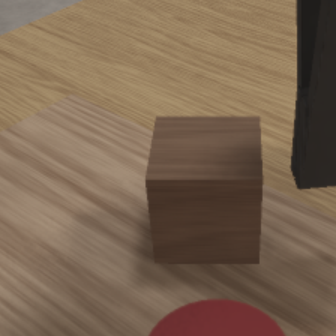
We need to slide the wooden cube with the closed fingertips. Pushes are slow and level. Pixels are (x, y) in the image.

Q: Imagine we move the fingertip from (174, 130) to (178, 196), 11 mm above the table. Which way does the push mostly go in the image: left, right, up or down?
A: down

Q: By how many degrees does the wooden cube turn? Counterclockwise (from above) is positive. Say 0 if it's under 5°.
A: 17
